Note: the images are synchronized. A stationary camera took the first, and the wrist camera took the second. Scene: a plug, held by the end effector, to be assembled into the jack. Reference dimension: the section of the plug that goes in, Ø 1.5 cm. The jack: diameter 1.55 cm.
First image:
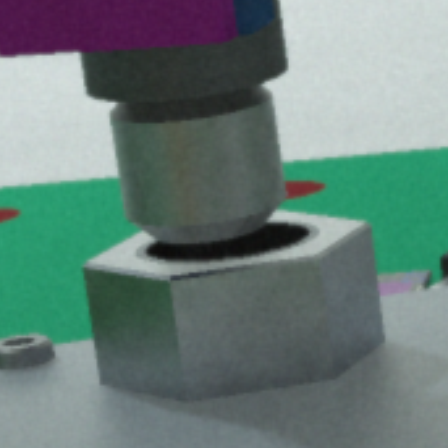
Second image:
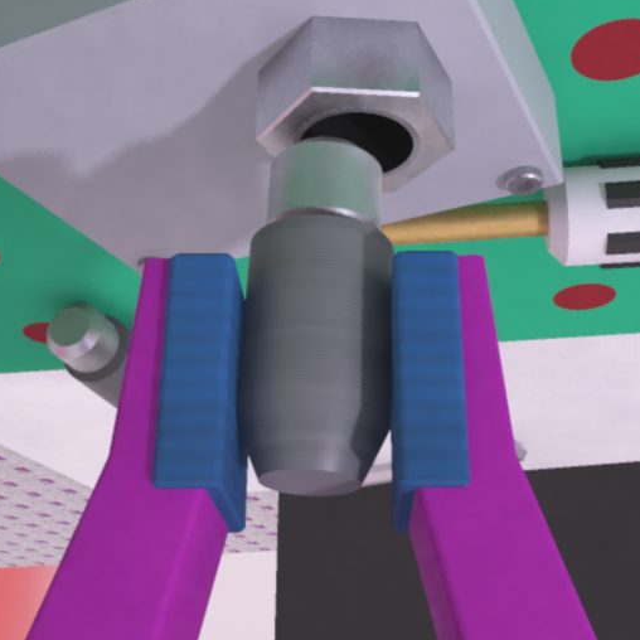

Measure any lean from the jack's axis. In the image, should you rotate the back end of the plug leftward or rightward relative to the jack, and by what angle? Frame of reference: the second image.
Rightward, 2.2°

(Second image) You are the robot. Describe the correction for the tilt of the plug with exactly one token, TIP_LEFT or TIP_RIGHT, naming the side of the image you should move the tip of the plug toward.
TIP_LEFT

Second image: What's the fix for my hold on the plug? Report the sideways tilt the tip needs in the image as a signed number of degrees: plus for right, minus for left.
-2.2°

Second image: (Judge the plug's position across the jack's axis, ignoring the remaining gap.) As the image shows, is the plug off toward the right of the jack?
No
